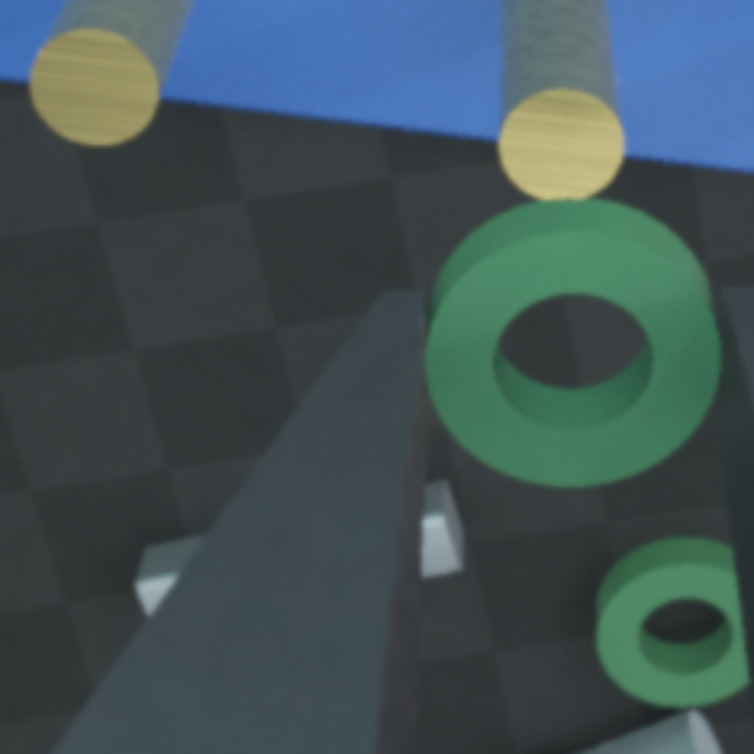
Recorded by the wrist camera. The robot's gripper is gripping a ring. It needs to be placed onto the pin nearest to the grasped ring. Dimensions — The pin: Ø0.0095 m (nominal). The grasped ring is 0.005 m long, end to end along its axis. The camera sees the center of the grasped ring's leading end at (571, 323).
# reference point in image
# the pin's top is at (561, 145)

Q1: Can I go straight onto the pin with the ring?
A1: Yes. It's lined up and straight, so guide it straight on.
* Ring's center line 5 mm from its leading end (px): (573, 362)
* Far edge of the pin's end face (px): (564, 201)
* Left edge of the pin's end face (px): (499, 149)
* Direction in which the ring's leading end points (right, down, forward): [-0.04, -0.43, 0.90]
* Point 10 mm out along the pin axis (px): (564, 204)
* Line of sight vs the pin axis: 25 degrees
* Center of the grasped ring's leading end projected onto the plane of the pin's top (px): (561, 145)
